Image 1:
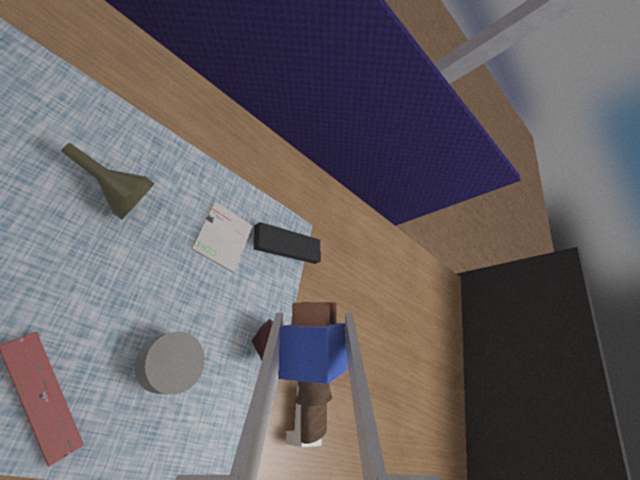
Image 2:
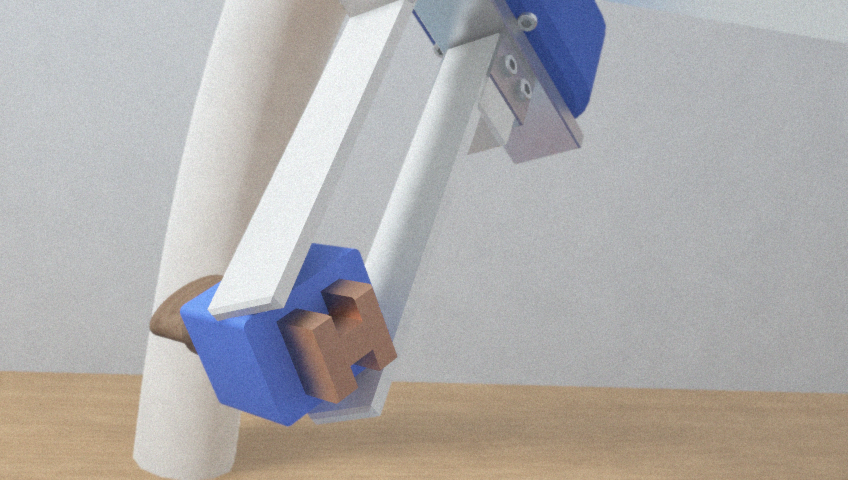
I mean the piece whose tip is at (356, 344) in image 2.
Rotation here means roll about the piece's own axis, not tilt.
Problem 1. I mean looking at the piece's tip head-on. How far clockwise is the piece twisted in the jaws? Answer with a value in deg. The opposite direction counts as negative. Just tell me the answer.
20

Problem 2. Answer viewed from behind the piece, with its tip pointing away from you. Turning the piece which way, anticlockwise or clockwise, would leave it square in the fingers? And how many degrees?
clockwise, 20°

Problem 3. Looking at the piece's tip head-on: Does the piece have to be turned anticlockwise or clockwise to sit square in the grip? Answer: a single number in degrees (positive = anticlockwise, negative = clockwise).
20

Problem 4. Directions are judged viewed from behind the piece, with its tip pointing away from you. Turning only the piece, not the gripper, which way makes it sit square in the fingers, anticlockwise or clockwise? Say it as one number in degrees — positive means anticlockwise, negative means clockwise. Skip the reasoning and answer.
-20

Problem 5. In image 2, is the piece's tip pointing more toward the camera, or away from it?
toward
